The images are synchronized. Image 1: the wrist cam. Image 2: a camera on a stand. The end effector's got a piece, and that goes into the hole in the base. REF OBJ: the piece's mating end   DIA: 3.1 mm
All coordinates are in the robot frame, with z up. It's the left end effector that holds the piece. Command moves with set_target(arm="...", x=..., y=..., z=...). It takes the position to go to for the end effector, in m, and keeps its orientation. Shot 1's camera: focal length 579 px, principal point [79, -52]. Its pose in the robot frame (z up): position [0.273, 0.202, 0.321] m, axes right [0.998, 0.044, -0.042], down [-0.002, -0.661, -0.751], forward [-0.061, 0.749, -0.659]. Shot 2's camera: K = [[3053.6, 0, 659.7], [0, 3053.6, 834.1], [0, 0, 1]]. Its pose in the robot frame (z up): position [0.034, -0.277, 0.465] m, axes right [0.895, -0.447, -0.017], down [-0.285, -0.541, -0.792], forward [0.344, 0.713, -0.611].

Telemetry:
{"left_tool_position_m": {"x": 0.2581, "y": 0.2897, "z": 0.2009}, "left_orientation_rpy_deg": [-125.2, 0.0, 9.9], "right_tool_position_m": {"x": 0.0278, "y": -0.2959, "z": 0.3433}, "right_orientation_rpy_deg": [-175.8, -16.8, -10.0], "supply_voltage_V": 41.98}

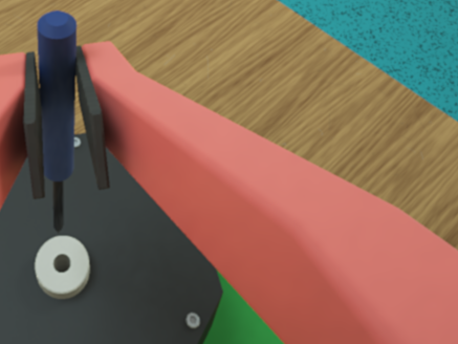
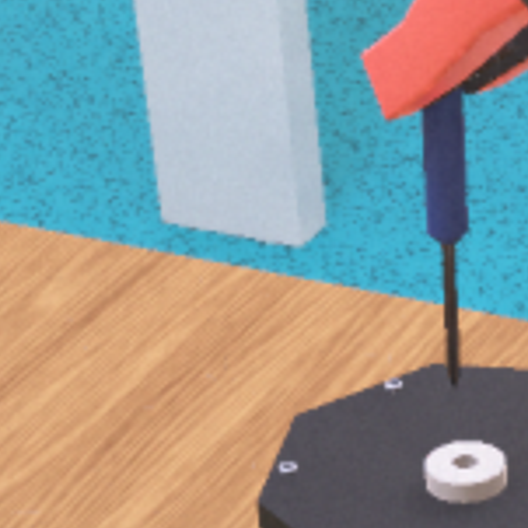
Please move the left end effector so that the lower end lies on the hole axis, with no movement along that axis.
set_target(arm="left", x=0.2584, y=0.2869, z=0.2009)
